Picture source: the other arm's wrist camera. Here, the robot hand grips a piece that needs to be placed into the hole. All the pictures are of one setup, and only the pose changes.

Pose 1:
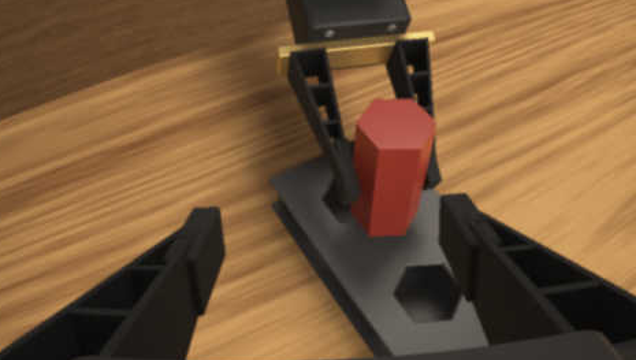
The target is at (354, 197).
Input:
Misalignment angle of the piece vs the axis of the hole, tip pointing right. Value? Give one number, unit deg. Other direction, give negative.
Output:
2
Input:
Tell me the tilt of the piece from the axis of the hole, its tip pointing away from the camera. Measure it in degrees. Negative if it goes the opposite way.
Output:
-2
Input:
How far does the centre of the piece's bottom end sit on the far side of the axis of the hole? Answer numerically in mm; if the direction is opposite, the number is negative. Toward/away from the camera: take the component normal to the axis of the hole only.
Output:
-10.5

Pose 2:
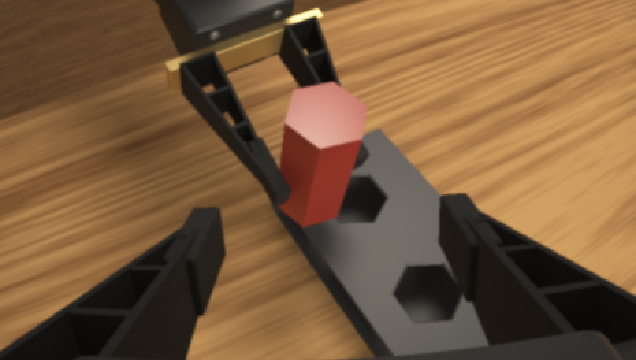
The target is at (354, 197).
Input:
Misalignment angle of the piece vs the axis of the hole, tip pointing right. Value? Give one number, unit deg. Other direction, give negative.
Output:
-6
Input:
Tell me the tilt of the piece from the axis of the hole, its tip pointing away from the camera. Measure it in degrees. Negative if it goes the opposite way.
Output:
4
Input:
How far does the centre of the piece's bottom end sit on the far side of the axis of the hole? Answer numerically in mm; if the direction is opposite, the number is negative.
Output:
-16.2

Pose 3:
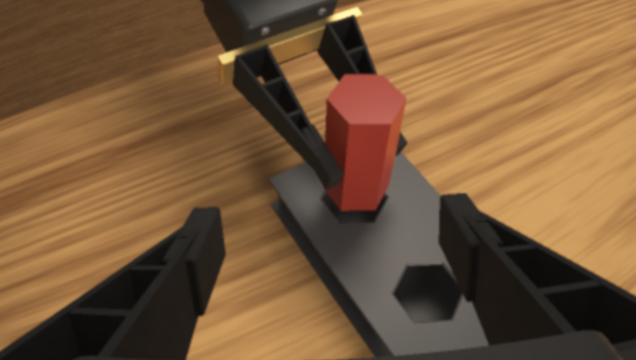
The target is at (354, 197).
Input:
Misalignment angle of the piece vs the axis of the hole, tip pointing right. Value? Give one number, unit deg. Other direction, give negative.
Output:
0
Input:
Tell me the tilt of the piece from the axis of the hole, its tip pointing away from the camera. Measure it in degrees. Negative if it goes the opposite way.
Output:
0
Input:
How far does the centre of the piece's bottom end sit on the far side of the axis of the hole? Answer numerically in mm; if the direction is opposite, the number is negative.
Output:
0.0

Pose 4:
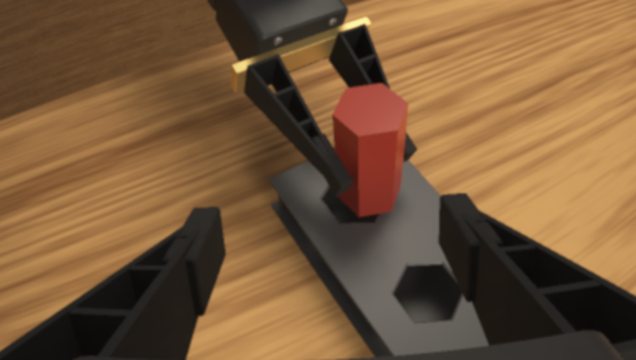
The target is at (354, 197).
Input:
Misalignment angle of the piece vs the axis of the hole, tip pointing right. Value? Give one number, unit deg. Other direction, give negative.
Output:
5
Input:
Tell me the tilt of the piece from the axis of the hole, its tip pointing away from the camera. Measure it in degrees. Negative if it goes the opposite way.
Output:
1
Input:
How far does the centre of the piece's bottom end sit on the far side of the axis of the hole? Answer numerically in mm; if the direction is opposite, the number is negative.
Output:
4.7

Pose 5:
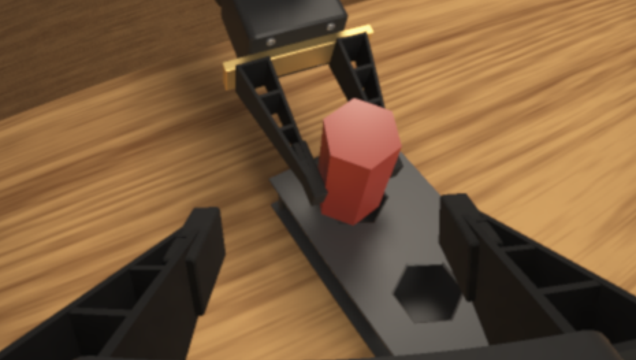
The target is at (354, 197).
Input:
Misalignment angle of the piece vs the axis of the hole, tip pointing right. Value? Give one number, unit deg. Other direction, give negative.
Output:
-3
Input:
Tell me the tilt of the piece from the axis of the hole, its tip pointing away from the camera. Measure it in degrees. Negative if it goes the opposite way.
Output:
11
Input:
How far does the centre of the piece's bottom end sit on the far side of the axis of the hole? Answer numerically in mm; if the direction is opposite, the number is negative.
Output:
-3.3

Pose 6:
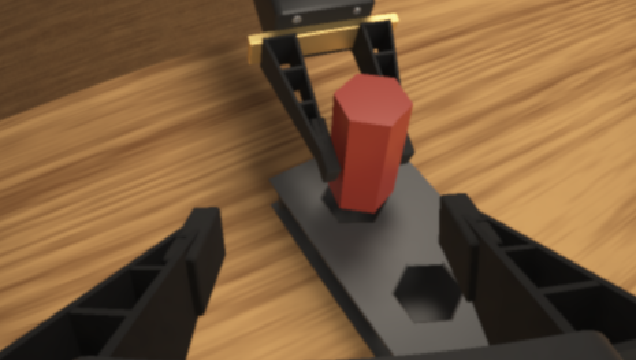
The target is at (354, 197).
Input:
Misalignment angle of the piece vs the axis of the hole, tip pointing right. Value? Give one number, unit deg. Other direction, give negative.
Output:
-1
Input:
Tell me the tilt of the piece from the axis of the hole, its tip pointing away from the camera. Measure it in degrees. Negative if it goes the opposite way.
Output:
0

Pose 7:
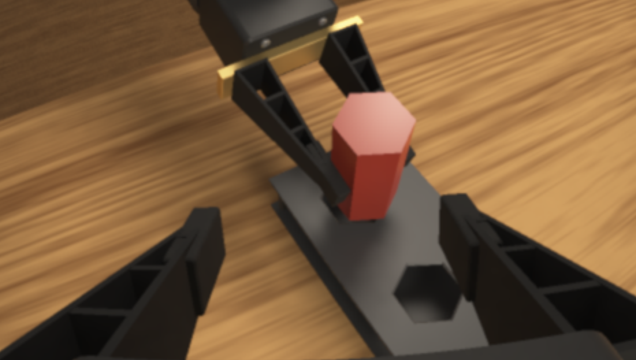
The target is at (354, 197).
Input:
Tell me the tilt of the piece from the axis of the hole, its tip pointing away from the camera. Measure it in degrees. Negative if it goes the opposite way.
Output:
9
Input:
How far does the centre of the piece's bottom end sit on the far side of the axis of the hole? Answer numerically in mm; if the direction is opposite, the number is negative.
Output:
-5.1

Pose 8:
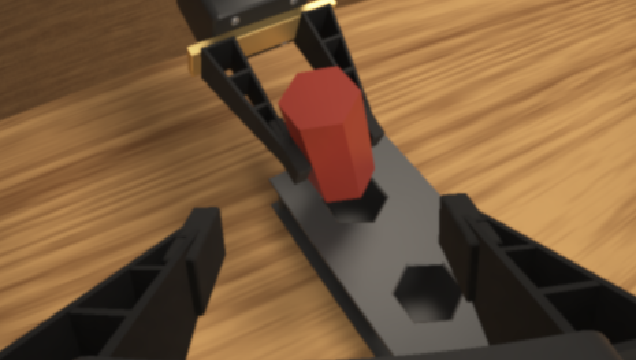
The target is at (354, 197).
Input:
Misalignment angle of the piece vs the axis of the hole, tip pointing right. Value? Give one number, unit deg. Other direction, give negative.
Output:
10
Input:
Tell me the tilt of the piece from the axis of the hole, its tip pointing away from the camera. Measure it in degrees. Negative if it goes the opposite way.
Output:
9
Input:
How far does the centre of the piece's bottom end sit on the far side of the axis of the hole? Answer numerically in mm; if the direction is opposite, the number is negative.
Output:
0.4
